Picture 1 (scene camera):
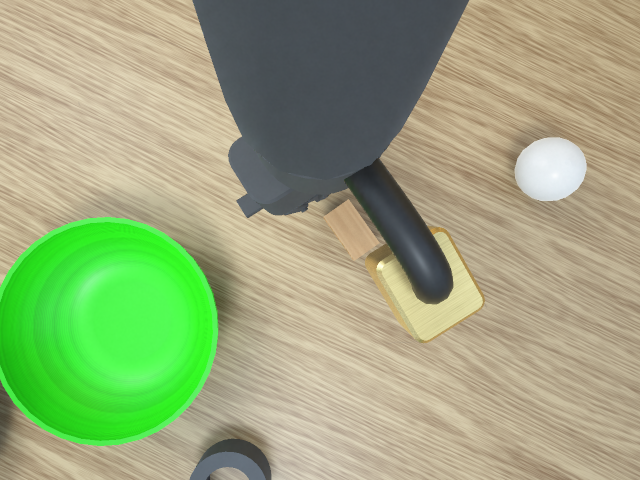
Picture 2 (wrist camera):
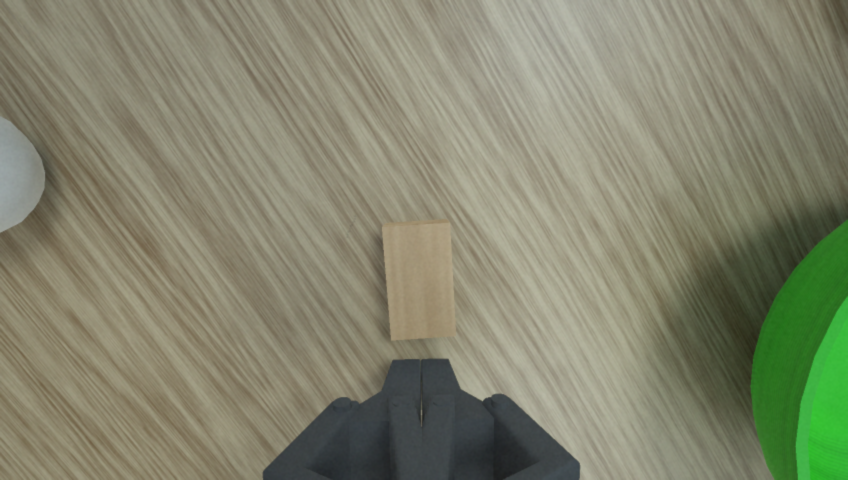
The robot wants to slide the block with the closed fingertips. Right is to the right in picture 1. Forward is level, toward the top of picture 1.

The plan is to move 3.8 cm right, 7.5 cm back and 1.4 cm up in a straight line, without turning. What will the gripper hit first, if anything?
The block
